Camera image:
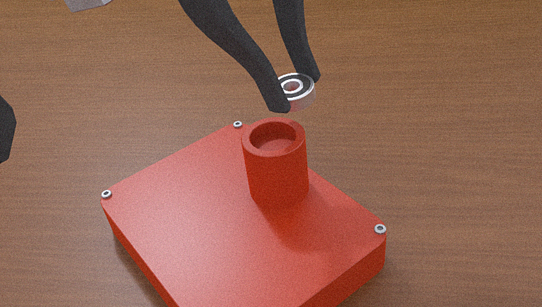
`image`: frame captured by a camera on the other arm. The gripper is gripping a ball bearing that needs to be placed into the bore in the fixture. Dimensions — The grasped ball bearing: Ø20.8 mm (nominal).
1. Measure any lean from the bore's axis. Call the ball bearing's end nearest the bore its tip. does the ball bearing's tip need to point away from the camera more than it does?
no

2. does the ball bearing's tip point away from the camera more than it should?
yes

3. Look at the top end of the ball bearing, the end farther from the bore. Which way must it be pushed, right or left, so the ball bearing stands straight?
Right

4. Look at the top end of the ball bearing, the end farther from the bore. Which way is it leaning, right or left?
Left

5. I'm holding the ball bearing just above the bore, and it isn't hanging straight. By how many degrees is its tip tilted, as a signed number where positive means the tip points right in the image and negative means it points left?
5°

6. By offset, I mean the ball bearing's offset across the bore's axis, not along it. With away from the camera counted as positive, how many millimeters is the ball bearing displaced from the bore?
11.3 mm

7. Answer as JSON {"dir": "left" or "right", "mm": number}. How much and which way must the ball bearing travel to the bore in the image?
{"dir": "left", "mm": 11.3}
